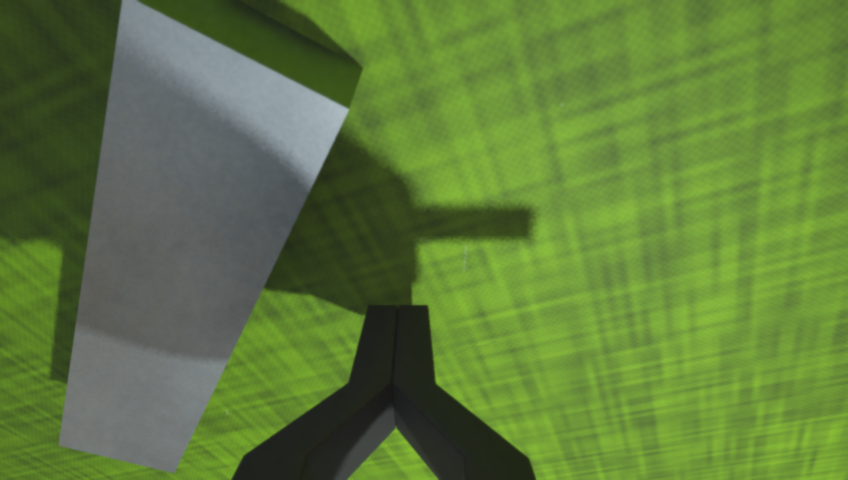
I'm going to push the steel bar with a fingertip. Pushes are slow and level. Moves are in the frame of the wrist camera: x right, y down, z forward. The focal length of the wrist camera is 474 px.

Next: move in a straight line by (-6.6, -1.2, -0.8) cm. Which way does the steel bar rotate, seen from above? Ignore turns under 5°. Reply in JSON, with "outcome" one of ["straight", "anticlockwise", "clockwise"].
{"outcome": "anticlockwise"}

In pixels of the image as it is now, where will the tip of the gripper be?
(156, 291)
